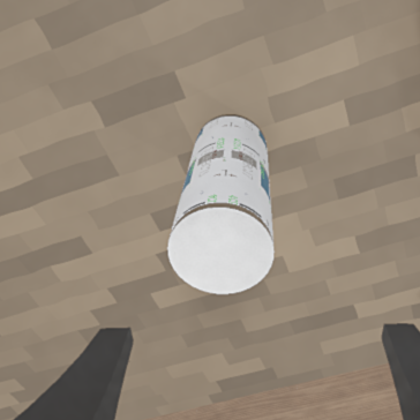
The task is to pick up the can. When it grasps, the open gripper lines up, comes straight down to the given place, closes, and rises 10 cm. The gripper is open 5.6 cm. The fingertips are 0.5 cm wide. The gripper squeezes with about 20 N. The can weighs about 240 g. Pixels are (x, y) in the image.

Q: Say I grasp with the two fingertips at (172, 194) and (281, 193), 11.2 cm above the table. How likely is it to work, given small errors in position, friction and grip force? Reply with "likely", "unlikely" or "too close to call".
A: unlikely
